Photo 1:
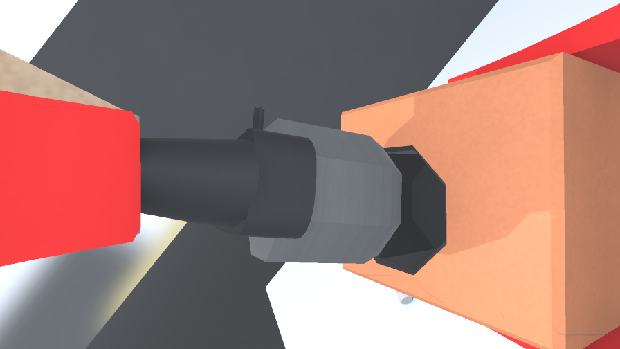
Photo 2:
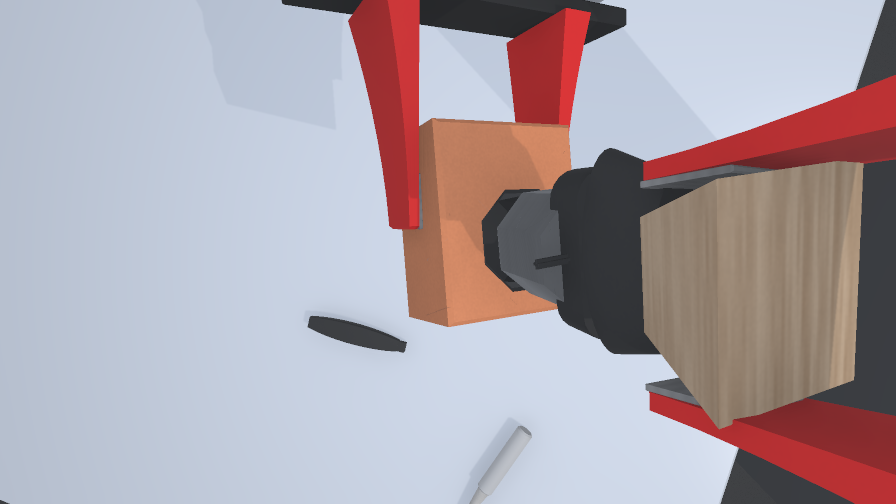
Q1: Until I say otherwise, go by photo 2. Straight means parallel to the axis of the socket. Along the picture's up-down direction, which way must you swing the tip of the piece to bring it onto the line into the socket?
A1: Downward

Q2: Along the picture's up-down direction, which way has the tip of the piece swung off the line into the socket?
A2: Upward

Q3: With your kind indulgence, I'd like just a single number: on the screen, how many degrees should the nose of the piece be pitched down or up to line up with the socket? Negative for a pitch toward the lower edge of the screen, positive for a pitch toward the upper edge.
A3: -8°

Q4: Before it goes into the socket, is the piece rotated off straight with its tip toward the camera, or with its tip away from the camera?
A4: It's rotated with its tip away from the camera.

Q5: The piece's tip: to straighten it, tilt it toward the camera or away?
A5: Toward, by 7°.

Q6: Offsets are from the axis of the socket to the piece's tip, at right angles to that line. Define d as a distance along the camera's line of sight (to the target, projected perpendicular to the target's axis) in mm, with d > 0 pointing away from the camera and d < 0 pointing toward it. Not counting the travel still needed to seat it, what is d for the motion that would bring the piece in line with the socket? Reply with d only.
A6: 2.2

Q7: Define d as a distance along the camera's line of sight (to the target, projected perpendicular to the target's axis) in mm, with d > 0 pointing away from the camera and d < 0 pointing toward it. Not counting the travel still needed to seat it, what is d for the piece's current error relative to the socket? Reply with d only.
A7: -2.2
